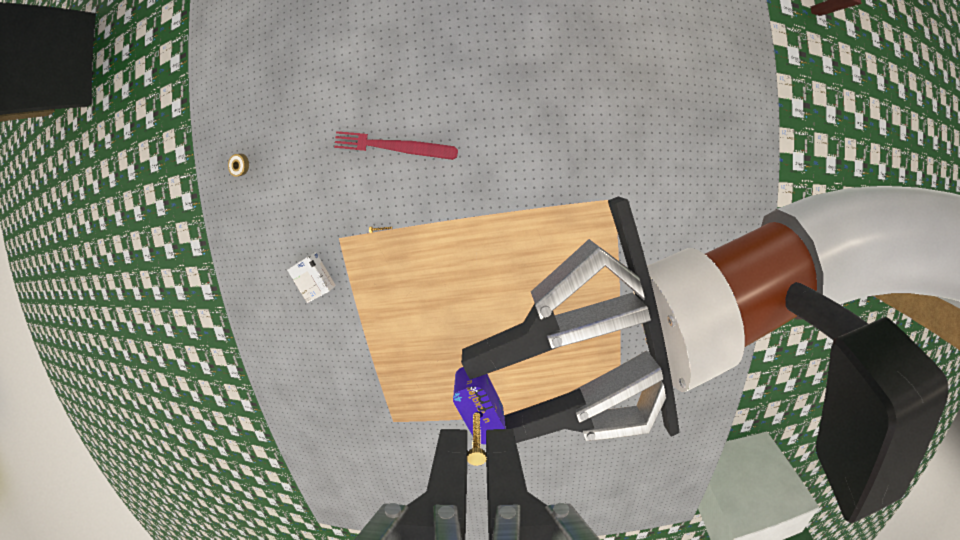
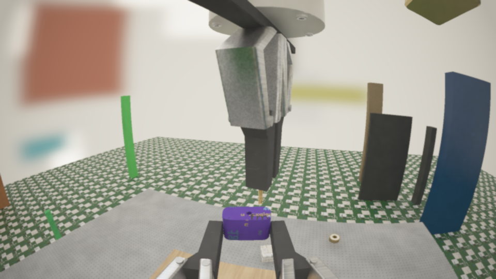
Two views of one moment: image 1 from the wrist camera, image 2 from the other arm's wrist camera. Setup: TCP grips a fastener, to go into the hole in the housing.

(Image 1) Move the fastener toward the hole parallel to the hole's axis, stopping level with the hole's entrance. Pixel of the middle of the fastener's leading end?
(476, 401)

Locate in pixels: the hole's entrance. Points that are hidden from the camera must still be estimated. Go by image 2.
(249, 213)

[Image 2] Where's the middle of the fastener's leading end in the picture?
(260, 203)

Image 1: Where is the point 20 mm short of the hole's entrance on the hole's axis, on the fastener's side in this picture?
(479, 444)

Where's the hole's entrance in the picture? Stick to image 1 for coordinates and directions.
(478, 414)

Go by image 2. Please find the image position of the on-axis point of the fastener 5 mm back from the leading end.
(260, 197)

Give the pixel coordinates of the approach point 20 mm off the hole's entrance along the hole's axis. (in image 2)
(249, 189)

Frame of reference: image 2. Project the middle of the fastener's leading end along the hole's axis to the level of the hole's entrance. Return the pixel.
(259, 214)

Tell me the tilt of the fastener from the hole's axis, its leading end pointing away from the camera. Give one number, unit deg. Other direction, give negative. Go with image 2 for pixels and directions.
-0.1

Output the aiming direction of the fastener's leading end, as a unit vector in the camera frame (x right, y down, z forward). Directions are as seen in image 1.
[-0.01, -0.28, 0.96]

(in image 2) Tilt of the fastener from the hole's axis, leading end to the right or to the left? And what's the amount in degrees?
0.3° right

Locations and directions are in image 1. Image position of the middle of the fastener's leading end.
(476, 415)

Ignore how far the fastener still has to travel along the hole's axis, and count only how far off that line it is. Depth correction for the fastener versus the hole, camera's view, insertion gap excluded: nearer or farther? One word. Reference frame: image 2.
farther

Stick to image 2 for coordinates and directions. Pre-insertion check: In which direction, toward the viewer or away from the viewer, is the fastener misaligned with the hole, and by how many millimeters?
Toward the viewer, 2 mm

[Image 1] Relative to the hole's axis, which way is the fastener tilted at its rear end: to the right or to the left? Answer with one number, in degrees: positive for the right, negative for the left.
0.0

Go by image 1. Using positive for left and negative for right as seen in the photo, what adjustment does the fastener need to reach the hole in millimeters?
-1 mm

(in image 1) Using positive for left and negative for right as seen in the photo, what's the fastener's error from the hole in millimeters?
+1 mm
